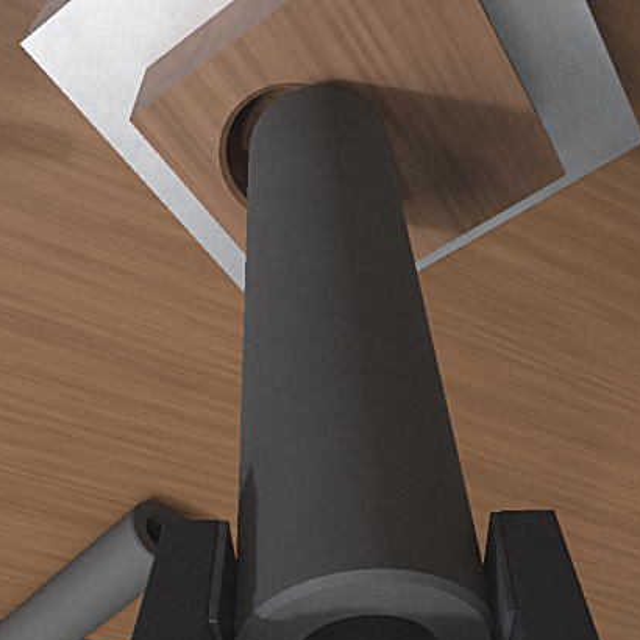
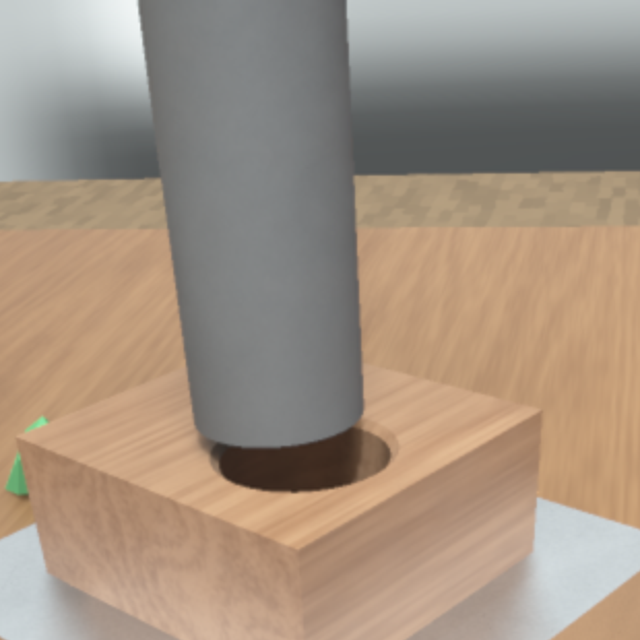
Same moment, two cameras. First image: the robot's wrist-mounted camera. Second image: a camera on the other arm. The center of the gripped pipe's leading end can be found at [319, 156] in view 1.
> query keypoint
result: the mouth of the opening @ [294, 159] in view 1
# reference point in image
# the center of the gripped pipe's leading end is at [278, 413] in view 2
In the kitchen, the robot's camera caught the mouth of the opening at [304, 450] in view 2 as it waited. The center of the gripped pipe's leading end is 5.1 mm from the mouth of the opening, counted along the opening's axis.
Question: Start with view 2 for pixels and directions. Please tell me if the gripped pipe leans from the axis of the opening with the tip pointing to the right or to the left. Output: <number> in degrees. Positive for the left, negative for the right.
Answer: 0

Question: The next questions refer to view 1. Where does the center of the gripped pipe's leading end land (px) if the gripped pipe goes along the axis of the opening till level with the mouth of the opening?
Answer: [318, 146]

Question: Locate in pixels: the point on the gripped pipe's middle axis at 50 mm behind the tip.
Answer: [331, 283]

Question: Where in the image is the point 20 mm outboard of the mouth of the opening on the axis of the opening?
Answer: [294, 203]

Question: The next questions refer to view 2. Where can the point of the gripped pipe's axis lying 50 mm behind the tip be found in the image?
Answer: [250, 95]

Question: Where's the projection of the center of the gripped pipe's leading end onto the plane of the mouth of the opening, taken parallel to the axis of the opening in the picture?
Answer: [281, 440]

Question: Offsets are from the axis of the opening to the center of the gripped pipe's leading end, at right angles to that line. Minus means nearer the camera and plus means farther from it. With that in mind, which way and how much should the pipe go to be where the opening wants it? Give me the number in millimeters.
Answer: -4.9 mm

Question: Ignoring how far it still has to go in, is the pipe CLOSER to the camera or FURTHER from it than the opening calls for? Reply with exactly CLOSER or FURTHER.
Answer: FURTHER

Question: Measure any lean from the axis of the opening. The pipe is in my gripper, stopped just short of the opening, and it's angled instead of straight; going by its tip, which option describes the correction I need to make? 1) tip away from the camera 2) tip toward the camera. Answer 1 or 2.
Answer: 1

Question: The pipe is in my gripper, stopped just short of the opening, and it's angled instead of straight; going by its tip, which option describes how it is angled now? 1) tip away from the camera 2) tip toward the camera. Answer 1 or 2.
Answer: 2

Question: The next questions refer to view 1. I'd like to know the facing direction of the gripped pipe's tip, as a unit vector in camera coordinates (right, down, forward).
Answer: [-0.08, -0.71, 0.70]

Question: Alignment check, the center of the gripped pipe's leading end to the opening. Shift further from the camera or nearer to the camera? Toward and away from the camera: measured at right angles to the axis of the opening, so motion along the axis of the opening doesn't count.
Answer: Further

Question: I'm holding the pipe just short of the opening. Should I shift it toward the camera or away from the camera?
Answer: I should shift it away from the camera.

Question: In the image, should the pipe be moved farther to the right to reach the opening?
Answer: No

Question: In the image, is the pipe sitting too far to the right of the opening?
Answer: Yes
